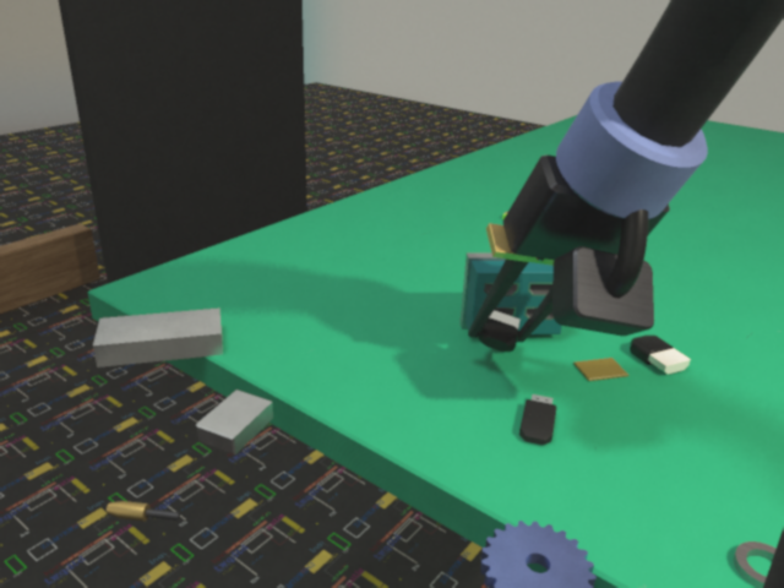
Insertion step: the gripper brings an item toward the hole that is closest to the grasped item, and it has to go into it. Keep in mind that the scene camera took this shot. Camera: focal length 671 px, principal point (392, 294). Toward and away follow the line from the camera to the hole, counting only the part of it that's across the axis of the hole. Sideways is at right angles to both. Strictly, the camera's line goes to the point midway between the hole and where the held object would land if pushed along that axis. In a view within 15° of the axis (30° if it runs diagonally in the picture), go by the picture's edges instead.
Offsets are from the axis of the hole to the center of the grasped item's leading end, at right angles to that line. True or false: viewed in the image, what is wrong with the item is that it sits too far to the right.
True

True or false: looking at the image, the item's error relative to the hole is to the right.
True

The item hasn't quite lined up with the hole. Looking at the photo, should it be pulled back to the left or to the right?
It should be pulled back to the left.

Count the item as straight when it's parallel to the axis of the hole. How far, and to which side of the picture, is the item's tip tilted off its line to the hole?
18° to the right

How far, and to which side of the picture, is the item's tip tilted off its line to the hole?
18° to the right

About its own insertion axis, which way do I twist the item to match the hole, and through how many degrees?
Counterclockwise, through 11 degrees.

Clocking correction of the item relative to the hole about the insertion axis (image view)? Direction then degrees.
CCW 11 deg

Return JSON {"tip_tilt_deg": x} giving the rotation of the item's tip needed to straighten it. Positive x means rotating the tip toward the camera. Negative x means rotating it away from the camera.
{"tip_tilt_deg": 10}

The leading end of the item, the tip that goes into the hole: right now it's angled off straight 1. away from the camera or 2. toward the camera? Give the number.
1

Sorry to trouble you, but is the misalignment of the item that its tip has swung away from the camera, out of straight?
Yes
